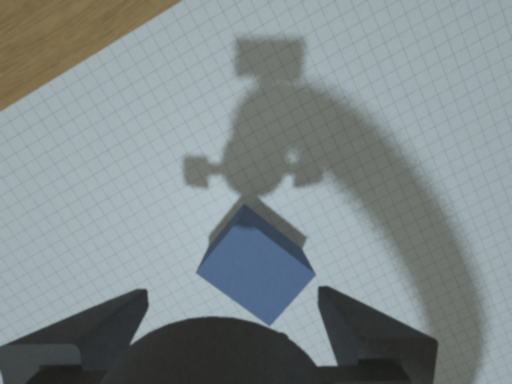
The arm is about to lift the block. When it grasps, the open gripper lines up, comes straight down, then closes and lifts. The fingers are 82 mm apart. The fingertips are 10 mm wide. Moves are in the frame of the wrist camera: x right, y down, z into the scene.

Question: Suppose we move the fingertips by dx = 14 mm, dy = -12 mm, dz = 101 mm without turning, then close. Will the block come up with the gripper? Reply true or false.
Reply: false

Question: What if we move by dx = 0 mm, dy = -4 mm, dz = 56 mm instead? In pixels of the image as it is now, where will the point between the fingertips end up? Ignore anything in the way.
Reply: (240, 255)

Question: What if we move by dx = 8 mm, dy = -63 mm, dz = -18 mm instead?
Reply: (248, 161)

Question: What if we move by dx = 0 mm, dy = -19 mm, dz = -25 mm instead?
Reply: (226, 275)

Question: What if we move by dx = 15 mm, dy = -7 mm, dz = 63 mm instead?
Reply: (260, 249)

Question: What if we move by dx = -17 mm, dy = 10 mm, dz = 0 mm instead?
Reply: (198, 316)

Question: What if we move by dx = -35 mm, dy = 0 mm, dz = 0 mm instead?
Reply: (161, 296)

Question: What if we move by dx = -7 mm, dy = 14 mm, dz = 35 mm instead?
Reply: (227, 293)

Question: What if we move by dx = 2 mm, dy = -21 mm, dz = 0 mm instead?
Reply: (238, 253)
